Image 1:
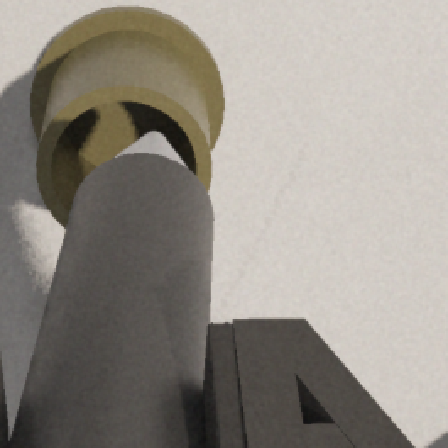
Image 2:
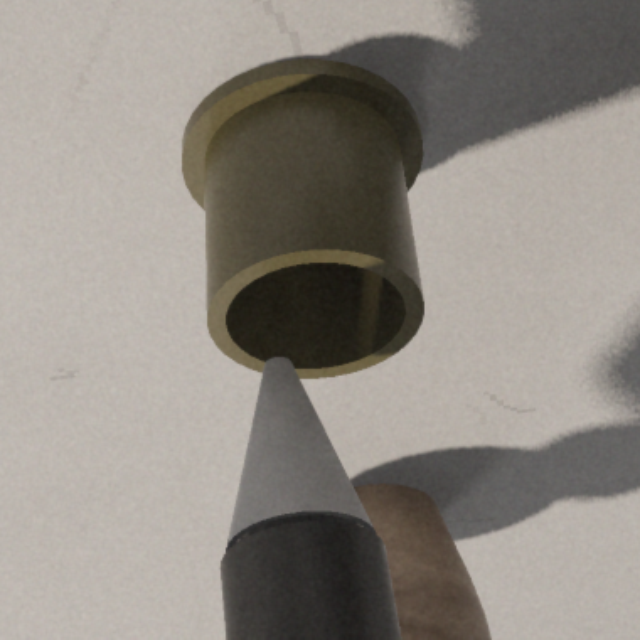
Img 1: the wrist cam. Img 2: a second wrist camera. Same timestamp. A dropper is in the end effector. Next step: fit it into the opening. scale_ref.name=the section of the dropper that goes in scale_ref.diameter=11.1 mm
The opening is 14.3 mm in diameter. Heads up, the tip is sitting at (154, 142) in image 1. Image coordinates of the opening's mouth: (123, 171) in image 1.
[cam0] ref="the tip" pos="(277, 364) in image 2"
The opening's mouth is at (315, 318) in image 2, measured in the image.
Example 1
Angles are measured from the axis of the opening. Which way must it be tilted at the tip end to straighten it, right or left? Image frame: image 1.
left

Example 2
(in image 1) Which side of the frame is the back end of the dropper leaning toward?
Left

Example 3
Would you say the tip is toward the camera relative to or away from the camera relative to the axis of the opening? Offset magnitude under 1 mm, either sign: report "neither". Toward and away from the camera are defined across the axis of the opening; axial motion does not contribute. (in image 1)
Toward

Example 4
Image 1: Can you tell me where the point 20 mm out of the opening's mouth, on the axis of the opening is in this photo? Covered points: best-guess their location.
(118, 266)

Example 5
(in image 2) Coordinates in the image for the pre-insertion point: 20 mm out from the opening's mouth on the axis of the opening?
(335, 552)

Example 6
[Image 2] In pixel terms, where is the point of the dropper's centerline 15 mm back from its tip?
(299, 535)

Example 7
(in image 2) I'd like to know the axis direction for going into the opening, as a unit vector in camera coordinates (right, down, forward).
[-0.03, -0.77, 0.64]

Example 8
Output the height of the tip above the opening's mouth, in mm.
1.8 mm

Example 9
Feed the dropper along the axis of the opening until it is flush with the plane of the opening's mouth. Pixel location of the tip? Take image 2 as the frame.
(276, 346)

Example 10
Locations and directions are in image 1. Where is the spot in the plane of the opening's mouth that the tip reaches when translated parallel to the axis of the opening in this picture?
(154, 135)

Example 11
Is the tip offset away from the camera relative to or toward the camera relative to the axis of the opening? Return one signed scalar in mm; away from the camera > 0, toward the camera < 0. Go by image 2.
3.4

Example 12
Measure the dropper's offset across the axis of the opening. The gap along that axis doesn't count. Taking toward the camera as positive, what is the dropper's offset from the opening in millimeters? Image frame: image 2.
-3.4 mm
